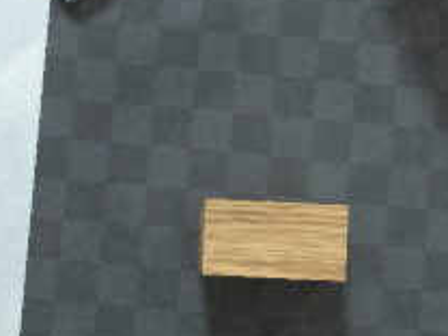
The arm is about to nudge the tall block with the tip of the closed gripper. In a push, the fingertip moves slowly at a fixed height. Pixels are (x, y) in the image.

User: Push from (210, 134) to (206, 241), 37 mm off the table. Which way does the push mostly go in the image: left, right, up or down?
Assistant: down

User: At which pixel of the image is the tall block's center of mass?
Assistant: (269, 238)

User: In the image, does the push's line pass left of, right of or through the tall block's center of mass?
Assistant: Left of it

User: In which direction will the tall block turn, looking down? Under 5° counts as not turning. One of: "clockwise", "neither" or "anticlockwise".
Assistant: anticlockwise
